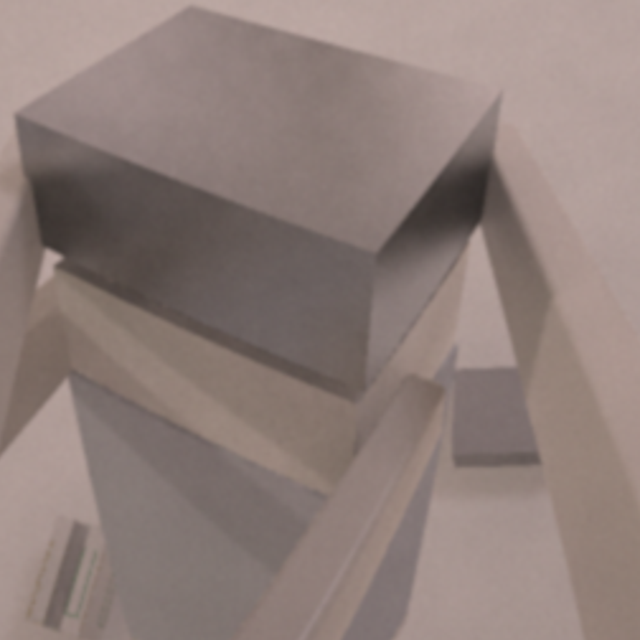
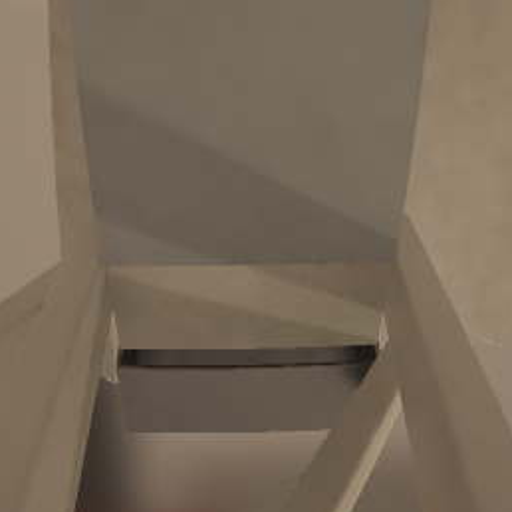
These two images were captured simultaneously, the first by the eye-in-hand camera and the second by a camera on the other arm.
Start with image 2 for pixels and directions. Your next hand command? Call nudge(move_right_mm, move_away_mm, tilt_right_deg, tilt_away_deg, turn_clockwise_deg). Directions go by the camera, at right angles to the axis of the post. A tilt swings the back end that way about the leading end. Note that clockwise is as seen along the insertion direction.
nudge(-0.1, 0.0, 0, 0, 0)

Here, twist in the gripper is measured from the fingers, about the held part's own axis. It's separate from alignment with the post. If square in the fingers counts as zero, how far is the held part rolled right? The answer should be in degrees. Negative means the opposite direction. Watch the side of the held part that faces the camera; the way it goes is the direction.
32
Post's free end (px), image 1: (264, 258)
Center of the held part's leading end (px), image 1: (263, 235)
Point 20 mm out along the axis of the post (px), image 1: (264, 153)
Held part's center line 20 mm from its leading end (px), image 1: (263, 126)
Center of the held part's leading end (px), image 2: (247, 297)
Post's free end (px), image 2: (246, 283)
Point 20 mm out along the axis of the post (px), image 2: (246, 341)
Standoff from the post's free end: 4.6 mm
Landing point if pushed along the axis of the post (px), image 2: (247, 283)
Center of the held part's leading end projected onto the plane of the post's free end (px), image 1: (264, 257)
